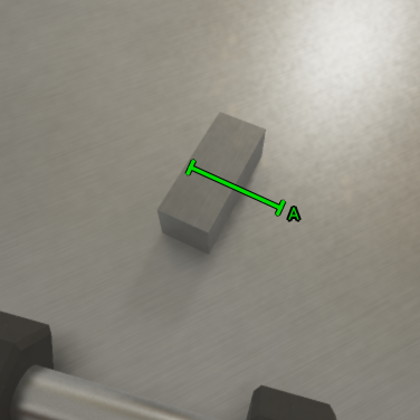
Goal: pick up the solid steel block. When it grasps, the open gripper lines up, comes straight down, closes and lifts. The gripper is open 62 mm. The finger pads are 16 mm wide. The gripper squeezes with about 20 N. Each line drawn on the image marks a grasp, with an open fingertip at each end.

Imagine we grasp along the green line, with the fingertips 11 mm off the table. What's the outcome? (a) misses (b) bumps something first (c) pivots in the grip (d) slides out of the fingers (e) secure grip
e
